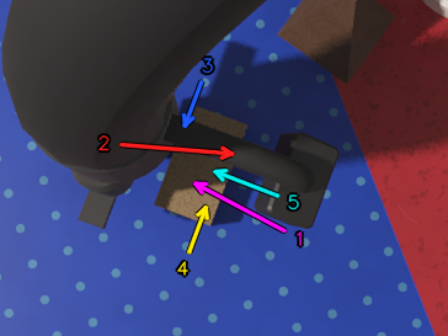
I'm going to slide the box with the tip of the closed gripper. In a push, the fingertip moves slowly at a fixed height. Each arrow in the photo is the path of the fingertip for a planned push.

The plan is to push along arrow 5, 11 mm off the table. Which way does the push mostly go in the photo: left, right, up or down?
left

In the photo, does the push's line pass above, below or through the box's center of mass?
Through it

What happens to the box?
It slides along with almost no turn.
